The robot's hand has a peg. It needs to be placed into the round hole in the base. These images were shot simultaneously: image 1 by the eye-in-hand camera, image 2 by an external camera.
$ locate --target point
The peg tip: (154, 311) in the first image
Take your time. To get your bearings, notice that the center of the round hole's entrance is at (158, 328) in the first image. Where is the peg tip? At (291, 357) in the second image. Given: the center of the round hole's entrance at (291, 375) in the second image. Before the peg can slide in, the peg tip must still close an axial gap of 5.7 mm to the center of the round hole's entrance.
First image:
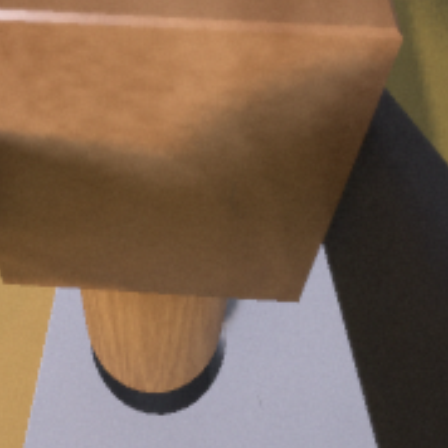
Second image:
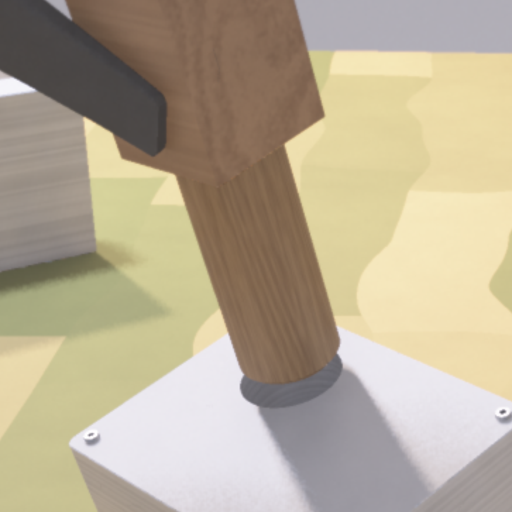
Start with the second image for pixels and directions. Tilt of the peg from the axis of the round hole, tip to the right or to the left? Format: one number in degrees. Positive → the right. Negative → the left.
0
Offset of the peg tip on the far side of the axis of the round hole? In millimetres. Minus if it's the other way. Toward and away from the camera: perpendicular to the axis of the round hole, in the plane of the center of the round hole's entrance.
-0.6
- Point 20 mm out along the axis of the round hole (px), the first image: (159, 293)
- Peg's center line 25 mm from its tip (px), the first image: (155, 262)
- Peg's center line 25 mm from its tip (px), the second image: (266, 278)
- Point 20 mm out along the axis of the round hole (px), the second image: (271, 313)
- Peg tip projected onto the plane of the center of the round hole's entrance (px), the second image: (296, 374)
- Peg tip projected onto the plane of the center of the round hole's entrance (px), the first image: (154, 320)
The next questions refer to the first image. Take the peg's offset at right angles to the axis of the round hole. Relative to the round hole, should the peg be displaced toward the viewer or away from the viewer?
Toward the viewer
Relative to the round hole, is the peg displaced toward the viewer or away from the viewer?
Away from the viewer
